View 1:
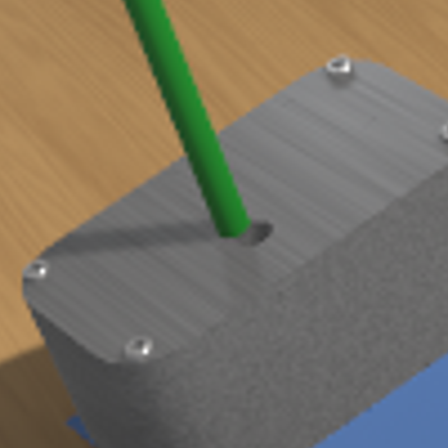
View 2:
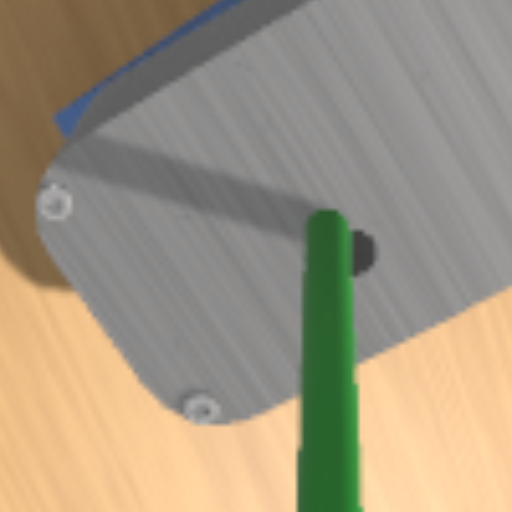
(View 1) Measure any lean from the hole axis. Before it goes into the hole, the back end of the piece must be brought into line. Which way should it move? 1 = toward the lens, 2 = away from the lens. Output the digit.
2

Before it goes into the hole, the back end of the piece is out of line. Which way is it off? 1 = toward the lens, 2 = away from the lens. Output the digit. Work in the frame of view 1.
1

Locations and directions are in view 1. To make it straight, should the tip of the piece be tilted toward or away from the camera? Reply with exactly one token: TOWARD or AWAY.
TOWARD

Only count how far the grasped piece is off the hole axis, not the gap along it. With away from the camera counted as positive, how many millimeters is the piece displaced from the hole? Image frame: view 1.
4.1 mm

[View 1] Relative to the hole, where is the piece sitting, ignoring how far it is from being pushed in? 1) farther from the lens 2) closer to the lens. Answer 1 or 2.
1

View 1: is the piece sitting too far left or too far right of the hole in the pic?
too far left

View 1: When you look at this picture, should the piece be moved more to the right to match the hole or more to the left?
right
